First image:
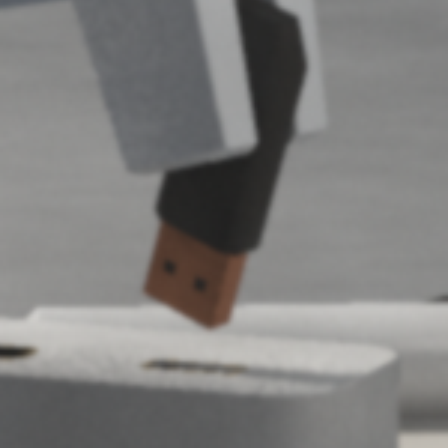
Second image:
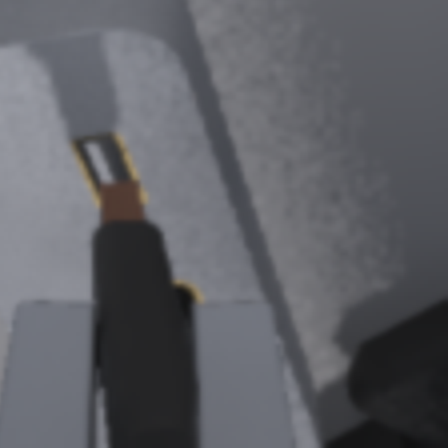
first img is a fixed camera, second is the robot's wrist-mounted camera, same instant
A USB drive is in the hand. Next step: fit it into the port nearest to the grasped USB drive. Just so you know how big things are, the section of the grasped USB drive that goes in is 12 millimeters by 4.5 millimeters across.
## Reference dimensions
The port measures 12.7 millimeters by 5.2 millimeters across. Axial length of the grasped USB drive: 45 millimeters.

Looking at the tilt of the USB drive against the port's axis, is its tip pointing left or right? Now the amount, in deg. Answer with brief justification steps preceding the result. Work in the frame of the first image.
Tip at (185,308)
30 mm back along its center line: (237,111)
If it were straight, that would be at (186,88)
The difference has a component of 51.1 px right
At about 7.66 px/mm, that's 51.1 / 7.66 = 6.7 mm
Its tail end leans asin(6.7 / 30) = 13° that way, so its tip points left
So: Left, 13 degrees
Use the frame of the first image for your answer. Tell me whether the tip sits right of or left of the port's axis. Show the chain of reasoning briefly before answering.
Tip at (185,308), port at (194,367)
Gap along the axis ≈ 8.2 mm
Pushed straight in, it lands at (185,368)
Its miss has a component of 8.8 px left
Scale that way ≈ 7.49 px/mm
Offset = 8.8 / 7.49 = 1.2 mm
So: Left
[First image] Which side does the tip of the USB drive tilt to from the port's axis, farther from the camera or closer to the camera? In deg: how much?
Farther, 17 degrees
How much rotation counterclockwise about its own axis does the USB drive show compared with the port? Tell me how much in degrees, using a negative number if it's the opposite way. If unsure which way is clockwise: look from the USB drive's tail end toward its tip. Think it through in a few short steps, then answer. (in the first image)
Across its tip, its midline runs from (151,289) to (220,328)
Matched to the port, that would run from (145,292) to (225,324)
So it's rolled about 15° clockwise
So: -15
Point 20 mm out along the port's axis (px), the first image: (194,221)
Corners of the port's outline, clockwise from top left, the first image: (143,367), (157,360), (245,366), (231,373)
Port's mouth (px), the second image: (109,173)
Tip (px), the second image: (120,224)
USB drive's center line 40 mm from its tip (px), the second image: (154,433)
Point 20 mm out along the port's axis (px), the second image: (104,298)
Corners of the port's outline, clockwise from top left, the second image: (73,142), (116,135), (143,201), (103,208)
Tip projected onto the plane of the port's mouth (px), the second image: (121,175)
